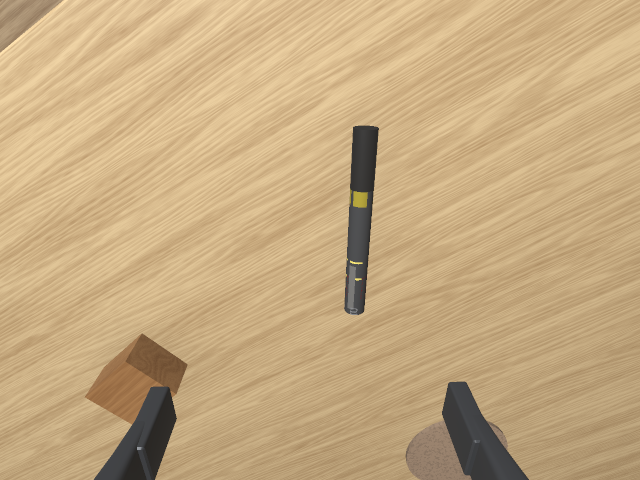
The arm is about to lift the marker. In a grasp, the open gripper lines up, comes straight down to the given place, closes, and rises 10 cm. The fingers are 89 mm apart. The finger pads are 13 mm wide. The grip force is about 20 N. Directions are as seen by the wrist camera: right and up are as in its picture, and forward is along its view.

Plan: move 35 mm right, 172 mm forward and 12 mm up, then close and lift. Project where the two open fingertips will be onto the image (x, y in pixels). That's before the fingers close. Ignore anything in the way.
(304, 292) and (417, 291)

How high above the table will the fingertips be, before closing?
6 mm

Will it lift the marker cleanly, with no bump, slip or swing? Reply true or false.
true

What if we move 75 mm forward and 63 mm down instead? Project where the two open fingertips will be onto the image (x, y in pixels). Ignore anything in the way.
(228, 462) and (398, 459)

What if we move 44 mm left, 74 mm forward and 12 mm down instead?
(142, 365) and (314, 363)

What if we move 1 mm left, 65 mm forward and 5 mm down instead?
(222, 355) and (399, 353)

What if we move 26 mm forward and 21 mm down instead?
(199, 427) and (424, 423)
